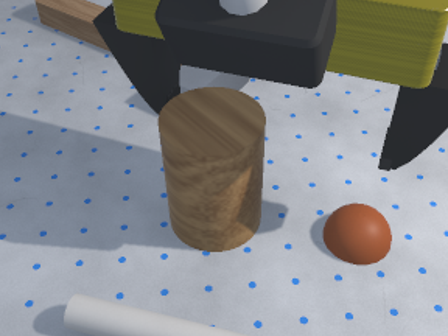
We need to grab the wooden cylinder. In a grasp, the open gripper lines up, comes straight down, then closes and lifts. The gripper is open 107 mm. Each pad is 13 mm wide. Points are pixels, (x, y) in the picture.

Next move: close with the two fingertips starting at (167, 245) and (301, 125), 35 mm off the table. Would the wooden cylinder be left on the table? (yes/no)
no
